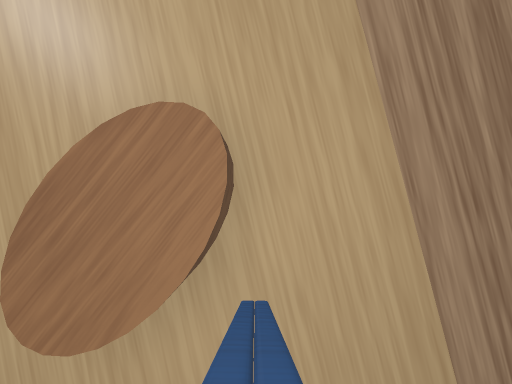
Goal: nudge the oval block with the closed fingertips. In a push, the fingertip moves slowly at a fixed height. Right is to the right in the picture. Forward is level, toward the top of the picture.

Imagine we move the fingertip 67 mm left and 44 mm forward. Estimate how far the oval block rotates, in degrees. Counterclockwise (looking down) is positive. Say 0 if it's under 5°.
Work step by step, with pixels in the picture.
The push goes from (254, 308) to (129, 225).
In the picture, it goes mostly left.
The center of mass is at (133, 223). Projected to the push's height, it's at (125, 224).
The push's line passes through the center of mass.
Pushing left, through the center of mass, slides it with almost no turn.
Answer: 0
